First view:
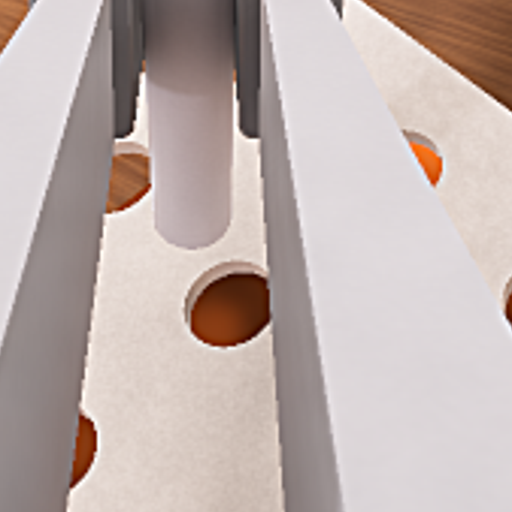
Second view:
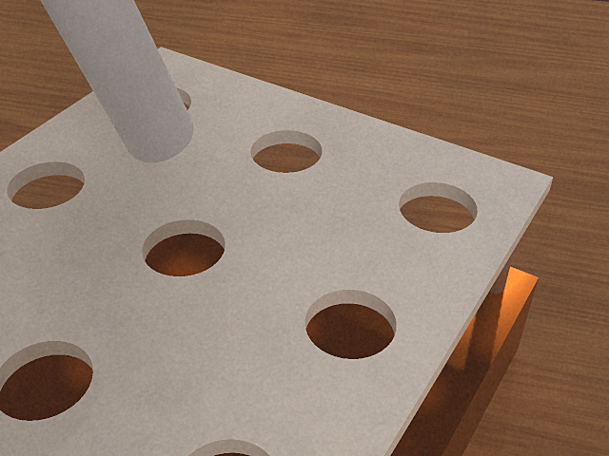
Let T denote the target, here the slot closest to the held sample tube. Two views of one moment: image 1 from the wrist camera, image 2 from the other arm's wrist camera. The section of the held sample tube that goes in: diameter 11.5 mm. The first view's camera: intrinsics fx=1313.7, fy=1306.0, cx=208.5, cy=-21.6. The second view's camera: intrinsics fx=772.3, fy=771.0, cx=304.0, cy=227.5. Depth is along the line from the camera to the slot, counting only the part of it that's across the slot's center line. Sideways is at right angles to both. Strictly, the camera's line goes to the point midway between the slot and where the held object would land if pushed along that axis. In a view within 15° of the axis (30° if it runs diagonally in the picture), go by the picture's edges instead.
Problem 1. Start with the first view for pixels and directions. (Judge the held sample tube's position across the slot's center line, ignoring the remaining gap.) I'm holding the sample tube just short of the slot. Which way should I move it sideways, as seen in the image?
Left.

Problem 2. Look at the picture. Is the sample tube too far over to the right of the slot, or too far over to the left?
right

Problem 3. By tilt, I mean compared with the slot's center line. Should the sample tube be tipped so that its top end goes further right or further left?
left

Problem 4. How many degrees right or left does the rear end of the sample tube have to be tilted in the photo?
14° left.

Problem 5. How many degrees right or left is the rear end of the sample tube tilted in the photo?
14° right.

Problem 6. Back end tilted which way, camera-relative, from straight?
Toward the camera.
